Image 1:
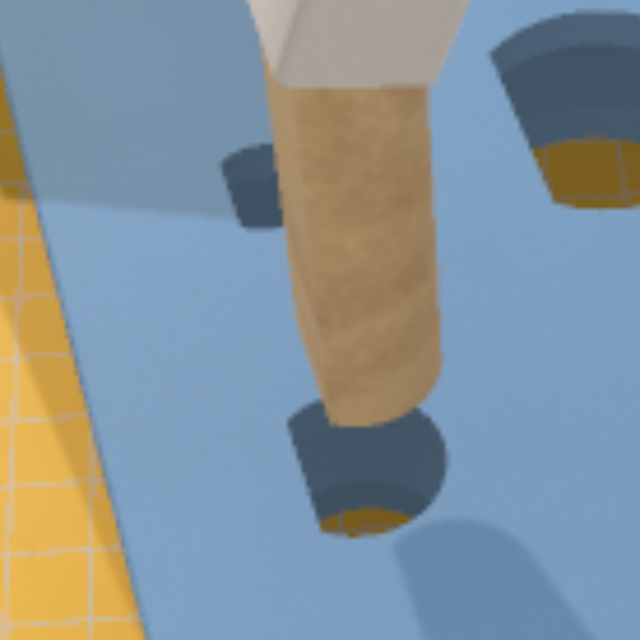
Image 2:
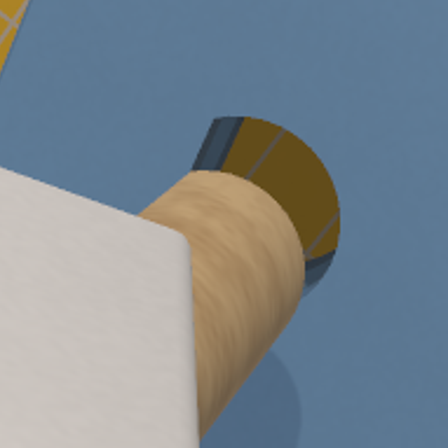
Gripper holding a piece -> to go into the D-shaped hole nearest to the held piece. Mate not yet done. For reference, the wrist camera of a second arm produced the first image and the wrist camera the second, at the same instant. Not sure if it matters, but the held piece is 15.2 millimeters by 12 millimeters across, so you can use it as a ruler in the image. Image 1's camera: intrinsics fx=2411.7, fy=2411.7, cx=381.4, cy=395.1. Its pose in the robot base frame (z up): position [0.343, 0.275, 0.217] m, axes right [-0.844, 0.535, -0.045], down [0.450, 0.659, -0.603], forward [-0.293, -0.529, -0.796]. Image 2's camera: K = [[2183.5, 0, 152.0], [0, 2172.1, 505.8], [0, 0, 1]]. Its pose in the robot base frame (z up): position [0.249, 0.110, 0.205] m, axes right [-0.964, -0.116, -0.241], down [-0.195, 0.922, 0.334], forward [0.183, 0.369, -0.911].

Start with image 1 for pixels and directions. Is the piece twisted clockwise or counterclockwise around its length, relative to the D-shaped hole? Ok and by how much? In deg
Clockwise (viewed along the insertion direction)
0°
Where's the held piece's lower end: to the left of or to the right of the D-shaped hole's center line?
right
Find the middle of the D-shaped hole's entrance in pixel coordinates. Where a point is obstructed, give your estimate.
[357, 462]
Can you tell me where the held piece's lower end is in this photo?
[359, 364]
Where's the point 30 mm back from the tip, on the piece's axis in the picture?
[337, 138]
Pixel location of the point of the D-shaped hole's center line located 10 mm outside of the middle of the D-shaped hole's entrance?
[351, 399]
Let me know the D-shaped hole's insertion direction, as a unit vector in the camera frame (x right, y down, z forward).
[0.04, 0.60, 0.80]
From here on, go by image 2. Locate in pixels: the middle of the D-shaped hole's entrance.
[238, 218]
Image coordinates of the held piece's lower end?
[210, 265]
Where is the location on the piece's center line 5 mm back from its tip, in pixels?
[195, 280]
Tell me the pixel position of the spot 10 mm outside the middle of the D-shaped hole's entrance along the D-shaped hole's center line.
[213, 245]
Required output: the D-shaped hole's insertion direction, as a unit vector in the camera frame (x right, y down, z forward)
[0.24, -0.33, 0.91]
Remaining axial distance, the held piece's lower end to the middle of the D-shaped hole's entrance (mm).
15.0 mm
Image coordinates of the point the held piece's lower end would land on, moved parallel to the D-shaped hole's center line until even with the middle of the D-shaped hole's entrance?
[248, 224]
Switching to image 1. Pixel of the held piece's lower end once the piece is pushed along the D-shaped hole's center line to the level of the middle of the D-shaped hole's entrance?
[367, 459]
